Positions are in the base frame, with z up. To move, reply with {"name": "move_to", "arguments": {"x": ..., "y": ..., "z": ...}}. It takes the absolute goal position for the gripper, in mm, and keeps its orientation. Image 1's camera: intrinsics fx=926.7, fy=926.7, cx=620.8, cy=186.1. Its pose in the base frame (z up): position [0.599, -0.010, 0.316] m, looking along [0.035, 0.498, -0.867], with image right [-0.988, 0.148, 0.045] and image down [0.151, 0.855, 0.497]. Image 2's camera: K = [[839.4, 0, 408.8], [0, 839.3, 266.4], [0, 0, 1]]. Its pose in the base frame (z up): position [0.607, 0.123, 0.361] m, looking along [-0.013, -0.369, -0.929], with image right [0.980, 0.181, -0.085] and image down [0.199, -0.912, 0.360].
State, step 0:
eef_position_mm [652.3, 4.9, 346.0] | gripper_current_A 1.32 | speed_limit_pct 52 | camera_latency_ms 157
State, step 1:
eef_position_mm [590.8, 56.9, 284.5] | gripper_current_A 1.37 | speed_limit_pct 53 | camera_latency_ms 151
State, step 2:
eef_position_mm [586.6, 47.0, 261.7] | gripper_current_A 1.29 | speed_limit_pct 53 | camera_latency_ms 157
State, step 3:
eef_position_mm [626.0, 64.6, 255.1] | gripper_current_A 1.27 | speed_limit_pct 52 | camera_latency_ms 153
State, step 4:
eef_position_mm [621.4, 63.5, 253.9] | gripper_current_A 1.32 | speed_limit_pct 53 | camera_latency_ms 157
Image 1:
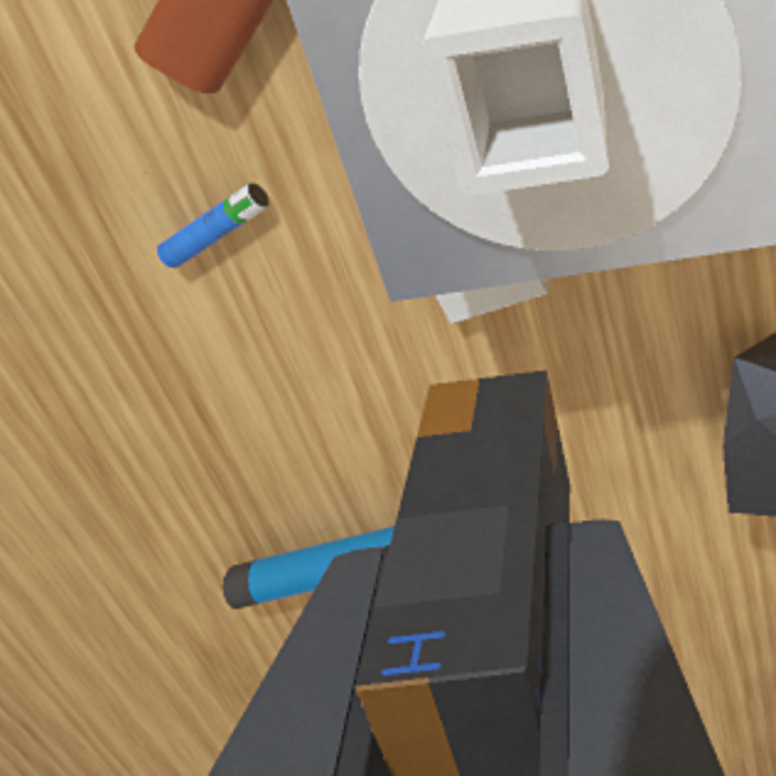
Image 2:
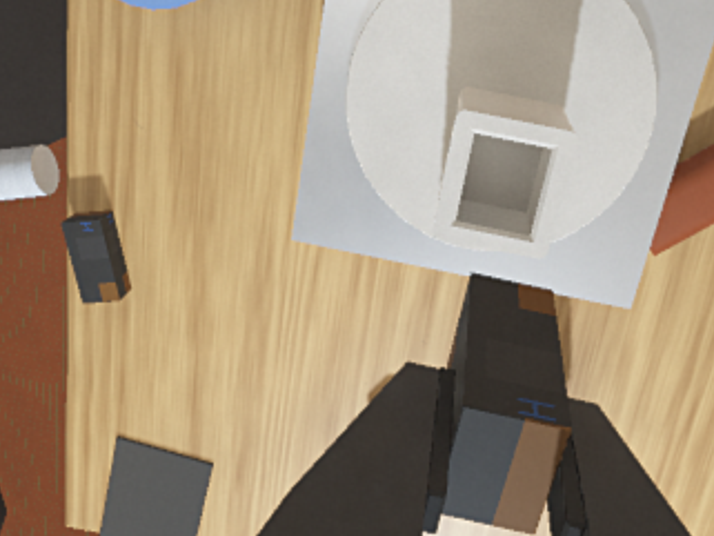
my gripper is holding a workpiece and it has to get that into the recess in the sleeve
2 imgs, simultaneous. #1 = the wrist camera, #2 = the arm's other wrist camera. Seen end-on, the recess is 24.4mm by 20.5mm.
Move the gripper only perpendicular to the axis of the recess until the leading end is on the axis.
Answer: {"name": "move_to", "arguments": {"x": 623.9, "y": 62.8, "z": 253.9}}
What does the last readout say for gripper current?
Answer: 1.32 A
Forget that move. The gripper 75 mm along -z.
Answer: {"name": "move_to", "arguments": {"x": 621.4, "y": 63.5, "z": 178.9}}
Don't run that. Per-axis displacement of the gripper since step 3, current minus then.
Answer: [-4.6, -1.1, -1.2]
